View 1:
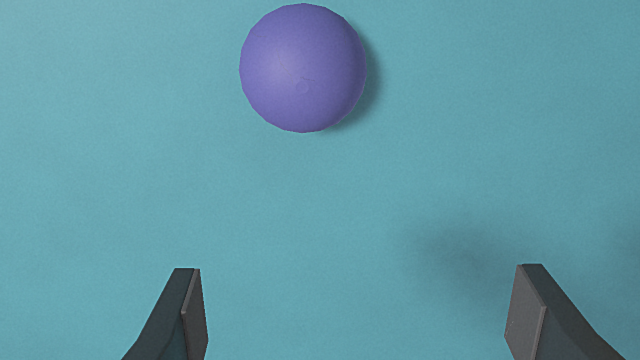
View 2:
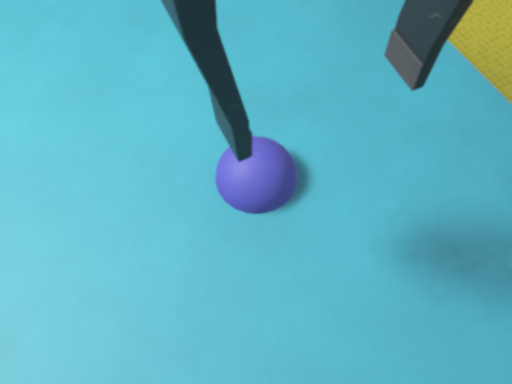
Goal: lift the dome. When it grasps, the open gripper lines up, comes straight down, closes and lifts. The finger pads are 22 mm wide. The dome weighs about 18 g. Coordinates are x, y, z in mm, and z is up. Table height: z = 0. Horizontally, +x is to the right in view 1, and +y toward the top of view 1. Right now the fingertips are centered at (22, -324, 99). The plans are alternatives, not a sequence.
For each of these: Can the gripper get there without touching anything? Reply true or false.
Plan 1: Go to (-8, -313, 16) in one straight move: true
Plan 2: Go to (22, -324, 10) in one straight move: true
